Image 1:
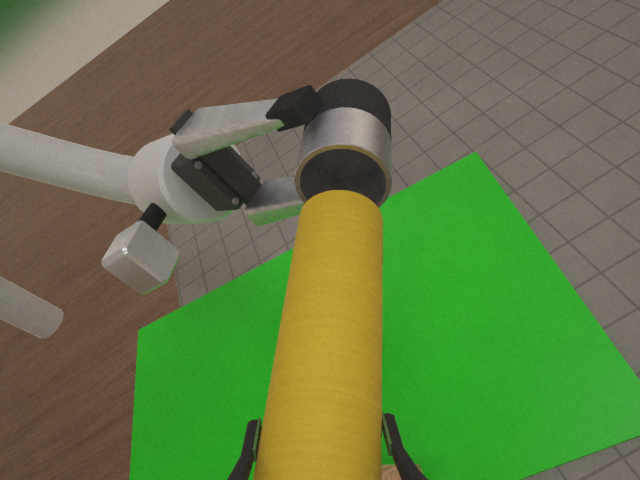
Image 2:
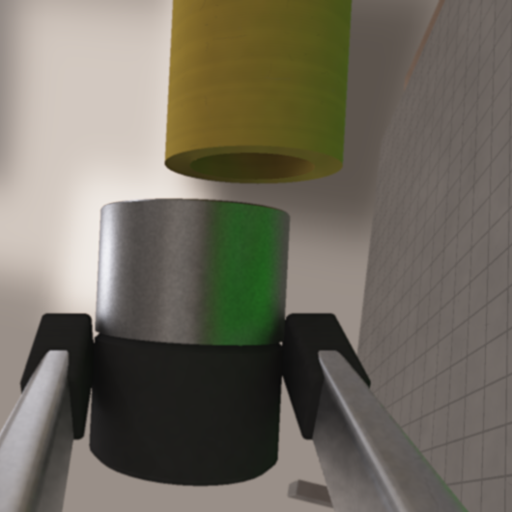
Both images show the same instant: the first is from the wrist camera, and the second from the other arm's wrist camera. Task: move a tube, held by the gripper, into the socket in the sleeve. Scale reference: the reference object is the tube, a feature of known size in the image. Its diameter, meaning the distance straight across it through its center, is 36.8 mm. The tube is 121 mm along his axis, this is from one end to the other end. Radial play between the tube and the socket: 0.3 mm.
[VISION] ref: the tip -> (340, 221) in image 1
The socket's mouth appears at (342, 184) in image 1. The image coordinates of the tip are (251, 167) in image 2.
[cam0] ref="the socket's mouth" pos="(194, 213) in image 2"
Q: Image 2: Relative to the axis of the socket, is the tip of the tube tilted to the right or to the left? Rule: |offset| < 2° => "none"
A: none

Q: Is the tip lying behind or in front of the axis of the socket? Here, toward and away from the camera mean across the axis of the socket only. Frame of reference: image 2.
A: In front

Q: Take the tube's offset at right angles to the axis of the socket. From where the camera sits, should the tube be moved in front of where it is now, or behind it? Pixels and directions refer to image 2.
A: behind

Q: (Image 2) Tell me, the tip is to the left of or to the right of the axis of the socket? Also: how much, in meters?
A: Right, 0.0118 m

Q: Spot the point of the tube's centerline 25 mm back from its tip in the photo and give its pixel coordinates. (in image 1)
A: (336, 264)

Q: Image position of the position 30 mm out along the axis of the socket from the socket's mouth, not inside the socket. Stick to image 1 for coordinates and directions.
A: (338, 233)

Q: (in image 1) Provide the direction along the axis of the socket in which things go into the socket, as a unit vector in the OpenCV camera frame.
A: [0.09, -0.72, 0.69]

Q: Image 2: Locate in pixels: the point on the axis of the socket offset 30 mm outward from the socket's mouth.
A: (200, 80)

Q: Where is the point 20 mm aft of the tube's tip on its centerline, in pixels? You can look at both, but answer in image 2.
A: (256, 72)

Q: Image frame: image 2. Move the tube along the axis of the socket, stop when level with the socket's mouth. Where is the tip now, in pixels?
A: (248, 210)

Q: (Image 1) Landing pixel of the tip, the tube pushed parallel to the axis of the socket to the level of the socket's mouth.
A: (342, 207)
